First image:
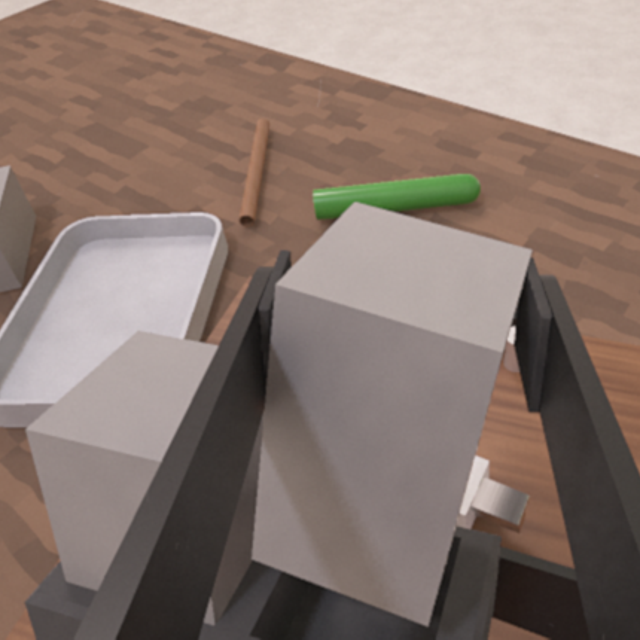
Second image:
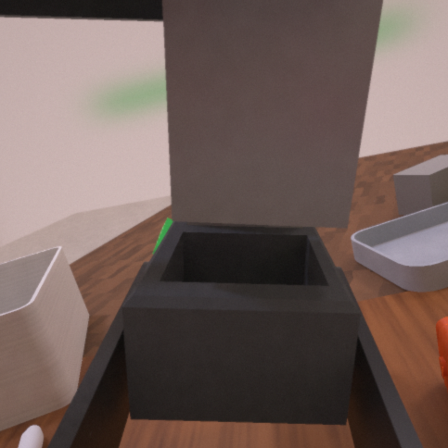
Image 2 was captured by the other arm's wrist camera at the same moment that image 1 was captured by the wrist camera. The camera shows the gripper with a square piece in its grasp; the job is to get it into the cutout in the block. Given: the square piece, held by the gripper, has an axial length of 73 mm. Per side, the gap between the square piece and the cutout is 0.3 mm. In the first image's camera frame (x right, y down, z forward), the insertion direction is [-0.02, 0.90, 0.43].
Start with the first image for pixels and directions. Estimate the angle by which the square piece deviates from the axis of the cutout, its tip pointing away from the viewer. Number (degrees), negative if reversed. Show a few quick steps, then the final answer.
If it were straight, the square piece would be seen about 42° from end-on
It's seen about 41° from end-on
Its rear end leans 42 - 41 = 1° toward the viewer, so its tip points away from the viewer
Answer: +1
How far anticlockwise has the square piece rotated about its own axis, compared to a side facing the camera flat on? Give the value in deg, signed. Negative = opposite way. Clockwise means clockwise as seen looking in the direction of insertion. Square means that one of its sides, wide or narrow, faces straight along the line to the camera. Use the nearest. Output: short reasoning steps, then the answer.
Across its tip, its midline runs from (290, 492) to (449, 550)
Square to the camera, that would run from (285, 504) to (451, 537)
So it's rolled about 10° clockwise
Answer: -10
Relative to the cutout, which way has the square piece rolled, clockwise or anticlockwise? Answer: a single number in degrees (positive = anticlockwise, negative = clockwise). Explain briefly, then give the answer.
Across its tip, its midline runs from (290, 492) to (449, 550)
Matched to the cutout, that would run from (290, 493) to (449, 549)
So it's rolled about 1° clockwise
Answer: -1
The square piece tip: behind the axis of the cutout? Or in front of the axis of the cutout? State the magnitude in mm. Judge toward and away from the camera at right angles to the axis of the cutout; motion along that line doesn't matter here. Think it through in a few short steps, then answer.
The first image: tip at (368, 520), cutout at (363, 583)
The second image: tip at (258, 194), cutout at (244, 254)
Let g be the gap along the axis, d the offset away from the first image's camera, and s the offset to the right in the first image
s ≈ 1.2 mm
In the first image it looks 13.6 mm out along the axis: 0.62 g + 0.79 d = 13.6
In the second image it looks 16.8 mm out along the axis: 0.94 g + 0.11 d - 0.32 s = 16.8
Solving: g = 17.9 mm, d = 3.2 mm
Answer: 3.2 mm behind
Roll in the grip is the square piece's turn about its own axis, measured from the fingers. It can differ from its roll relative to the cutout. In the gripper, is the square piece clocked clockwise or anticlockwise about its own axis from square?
clockwise
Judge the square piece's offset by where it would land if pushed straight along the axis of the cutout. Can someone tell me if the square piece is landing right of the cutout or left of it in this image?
It's landing right of it.
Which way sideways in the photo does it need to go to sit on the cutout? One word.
left
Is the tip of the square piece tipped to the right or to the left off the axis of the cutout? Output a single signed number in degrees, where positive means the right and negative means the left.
-8
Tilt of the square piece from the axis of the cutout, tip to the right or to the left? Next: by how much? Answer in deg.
8° left
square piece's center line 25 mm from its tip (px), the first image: (382, 444)
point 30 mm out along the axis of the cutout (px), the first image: (363, 494)
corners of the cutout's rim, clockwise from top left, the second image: (182, 232), (307, 235), (329, 286), (159, 281)
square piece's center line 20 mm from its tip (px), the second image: (262, 121)
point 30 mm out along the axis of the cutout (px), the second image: (247, 150)
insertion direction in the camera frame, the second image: [-0.03, 0.94, 0.33]
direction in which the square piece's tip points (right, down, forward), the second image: [-0.03, 0.89, 0.46]
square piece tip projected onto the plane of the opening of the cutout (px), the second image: (256, 255)
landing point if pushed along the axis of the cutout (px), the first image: (367, 571)
